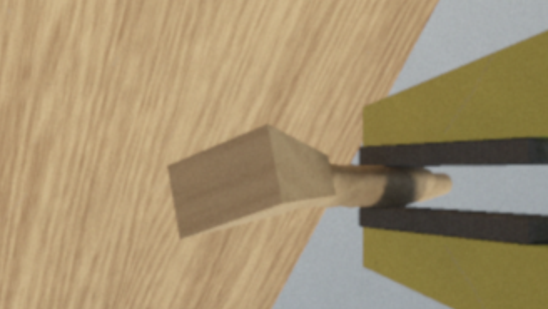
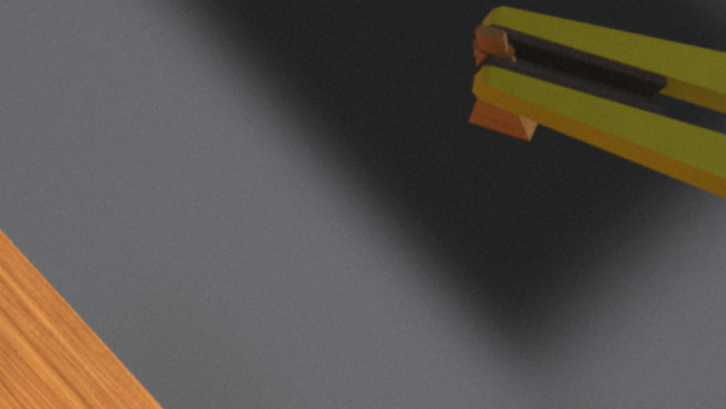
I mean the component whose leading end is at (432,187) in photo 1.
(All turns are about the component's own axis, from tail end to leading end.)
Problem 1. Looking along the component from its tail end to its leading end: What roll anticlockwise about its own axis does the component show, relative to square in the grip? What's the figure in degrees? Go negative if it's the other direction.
16
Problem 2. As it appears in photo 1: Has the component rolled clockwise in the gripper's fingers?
no
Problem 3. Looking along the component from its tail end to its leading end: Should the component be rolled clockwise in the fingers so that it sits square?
yes
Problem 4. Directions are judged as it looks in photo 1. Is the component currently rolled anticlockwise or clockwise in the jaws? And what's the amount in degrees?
16° anticlockwise
